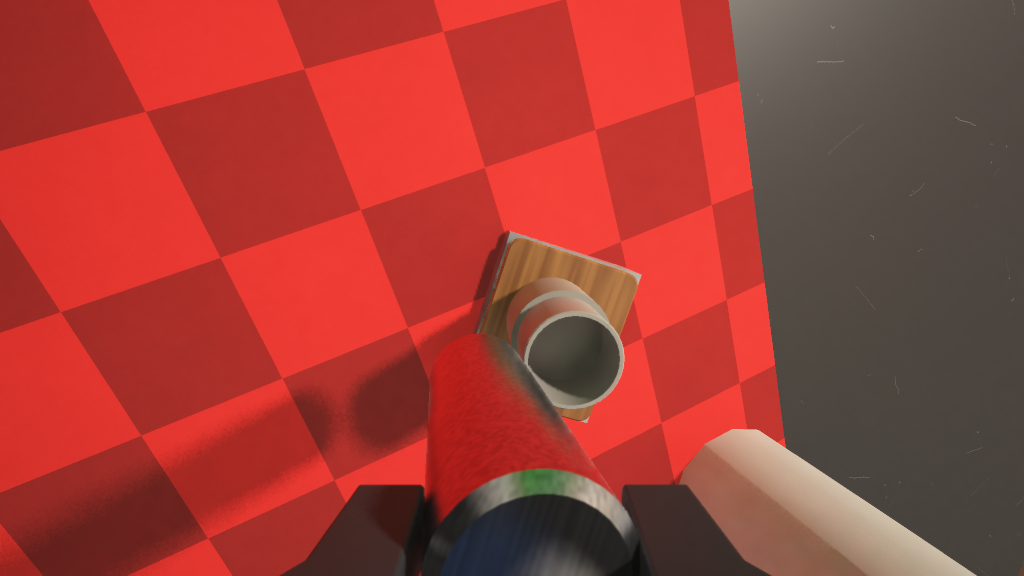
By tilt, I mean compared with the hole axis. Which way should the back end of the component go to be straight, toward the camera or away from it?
Away from the camera, by 3°.

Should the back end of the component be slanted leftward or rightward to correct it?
It should be slanted leftward.

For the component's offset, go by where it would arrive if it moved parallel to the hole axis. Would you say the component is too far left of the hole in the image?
Yes

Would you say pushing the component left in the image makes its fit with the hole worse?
Yes
